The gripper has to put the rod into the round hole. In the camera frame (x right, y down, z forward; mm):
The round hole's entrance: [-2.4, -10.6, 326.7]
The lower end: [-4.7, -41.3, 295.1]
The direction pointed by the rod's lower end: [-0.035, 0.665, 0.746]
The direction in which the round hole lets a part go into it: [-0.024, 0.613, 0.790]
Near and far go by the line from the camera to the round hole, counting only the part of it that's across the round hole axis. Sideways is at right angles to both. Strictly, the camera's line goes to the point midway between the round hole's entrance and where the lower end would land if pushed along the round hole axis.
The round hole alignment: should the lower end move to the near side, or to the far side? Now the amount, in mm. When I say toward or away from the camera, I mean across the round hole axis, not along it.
4.9 mm to the near side
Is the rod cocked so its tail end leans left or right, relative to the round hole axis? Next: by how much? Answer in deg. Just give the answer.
0.6° right
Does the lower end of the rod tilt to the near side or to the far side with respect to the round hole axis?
Near side
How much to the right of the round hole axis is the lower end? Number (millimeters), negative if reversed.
-3.3
